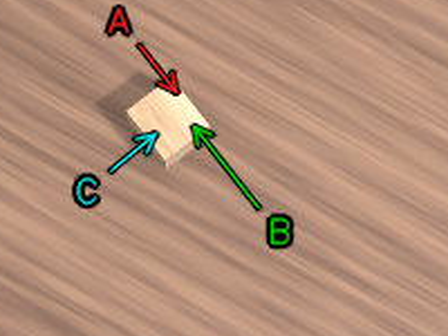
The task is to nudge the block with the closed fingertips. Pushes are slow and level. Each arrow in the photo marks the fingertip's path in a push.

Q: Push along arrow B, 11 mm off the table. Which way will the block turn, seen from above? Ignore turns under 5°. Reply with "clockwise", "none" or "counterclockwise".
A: counterclockwise
